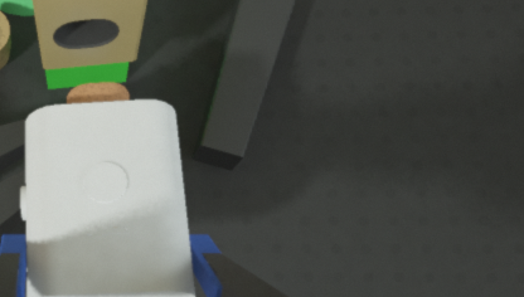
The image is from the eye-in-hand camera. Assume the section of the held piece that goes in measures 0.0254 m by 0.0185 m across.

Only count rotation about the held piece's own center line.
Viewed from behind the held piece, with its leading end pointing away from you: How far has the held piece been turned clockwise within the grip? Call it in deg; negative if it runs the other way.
-4.4

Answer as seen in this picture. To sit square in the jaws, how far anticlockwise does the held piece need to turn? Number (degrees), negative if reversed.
-4.4
